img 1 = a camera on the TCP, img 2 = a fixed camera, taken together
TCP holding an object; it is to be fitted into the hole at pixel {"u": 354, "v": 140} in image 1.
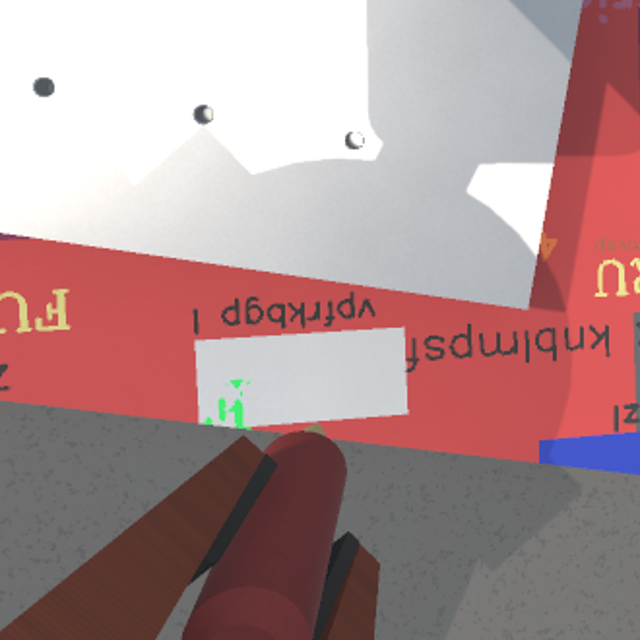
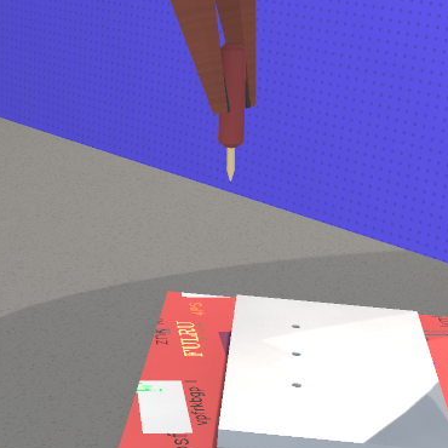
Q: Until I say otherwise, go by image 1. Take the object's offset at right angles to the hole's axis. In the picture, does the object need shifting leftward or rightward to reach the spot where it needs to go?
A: It needs shifting leftward.
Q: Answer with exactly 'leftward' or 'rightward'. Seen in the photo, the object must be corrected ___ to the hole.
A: leftward
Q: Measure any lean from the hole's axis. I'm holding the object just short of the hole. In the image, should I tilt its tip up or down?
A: Down
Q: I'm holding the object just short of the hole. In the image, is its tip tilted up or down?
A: Up
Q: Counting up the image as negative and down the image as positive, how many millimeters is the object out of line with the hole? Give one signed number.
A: +34.5 mm
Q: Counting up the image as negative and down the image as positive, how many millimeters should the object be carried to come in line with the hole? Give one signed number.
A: -34.5 mm
